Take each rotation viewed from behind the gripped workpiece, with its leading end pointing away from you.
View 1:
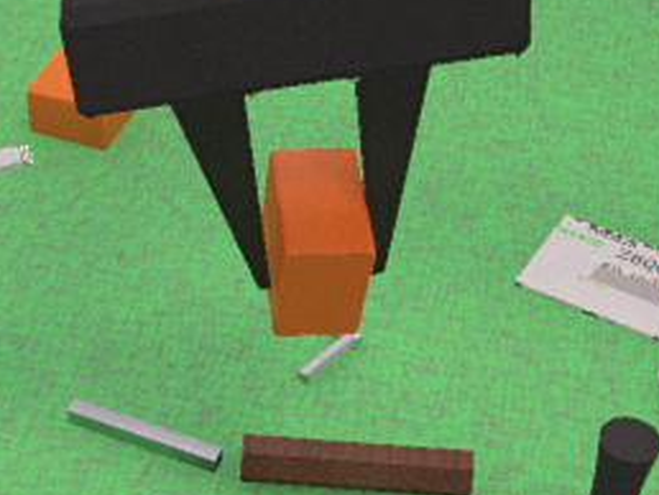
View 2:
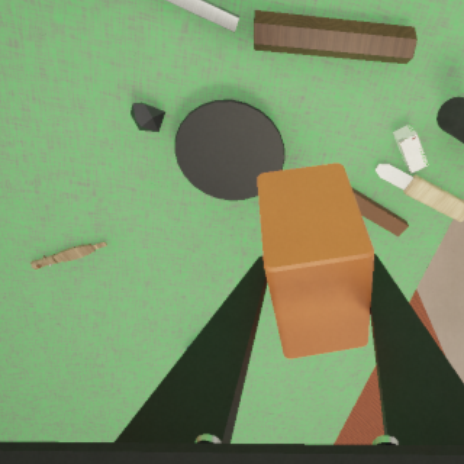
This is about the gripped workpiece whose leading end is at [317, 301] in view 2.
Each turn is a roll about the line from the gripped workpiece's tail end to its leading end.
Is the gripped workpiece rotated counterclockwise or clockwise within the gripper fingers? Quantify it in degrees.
Counterclockwise, 10°
